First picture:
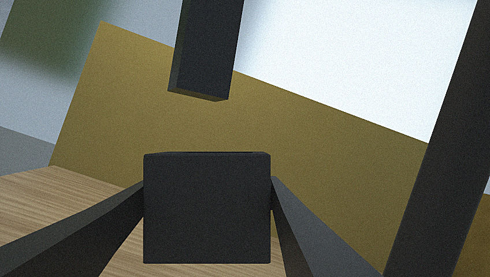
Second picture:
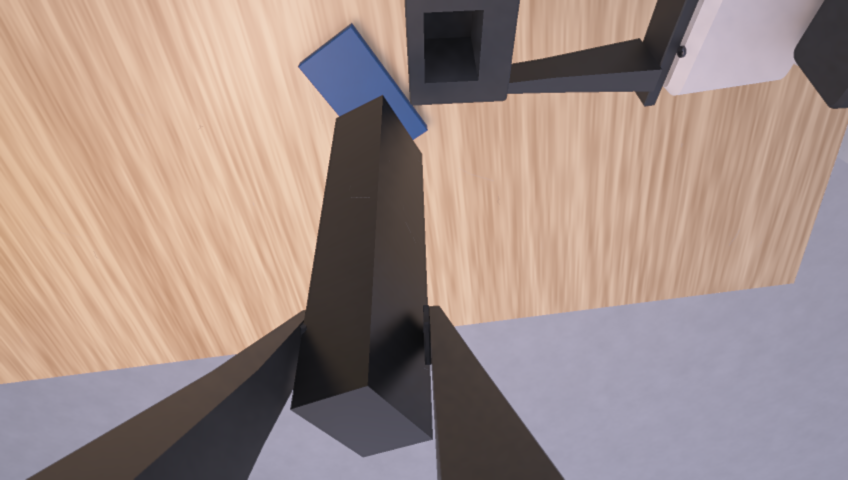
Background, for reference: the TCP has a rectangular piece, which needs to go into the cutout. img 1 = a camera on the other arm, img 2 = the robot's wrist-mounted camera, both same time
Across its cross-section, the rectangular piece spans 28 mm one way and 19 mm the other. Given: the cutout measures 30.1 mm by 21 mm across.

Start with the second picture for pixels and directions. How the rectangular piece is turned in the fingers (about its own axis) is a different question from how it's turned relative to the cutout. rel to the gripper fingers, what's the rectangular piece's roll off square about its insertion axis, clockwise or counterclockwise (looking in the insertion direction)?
counterclockwise
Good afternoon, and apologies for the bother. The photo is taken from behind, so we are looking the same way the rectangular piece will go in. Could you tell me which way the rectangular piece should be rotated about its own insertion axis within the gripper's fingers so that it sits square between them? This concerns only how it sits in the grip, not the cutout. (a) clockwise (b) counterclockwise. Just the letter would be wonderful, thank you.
a
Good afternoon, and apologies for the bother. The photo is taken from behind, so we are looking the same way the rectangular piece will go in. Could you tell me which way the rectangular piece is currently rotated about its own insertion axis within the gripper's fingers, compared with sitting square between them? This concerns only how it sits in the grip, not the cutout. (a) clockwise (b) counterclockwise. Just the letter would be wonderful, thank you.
b
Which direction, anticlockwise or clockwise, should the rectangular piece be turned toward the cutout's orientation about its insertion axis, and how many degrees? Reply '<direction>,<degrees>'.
clockwise,26.7
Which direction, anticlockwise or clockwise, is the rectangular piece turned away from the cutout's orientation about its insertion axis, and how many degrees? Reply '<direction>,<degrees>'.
anticlockwise,26.7
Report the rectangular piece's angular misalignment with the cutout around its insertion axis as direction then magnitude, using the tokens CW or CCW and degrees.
CCW 26.7
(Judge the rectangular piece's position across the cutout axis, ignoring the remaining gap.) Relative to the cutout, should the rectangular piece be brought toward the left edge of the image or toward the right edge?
It should be brought toward the right edge.
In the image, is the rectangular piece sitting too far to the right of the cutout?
No
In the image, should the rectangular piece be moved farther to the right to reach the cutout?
Yes
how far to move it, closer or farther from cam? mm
closer, 13 mm
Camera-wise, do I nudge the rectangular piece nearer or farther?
nearer
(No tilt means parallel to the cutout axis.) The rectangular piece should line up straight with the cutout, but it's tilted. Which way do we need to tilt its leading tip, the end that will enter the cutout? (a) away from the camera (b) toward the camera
b
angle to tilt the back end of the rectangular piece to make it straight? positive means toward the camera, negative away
-9.1°
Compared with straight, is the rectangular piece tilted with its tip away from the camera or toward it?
It's tilted with its tip away from the camera.
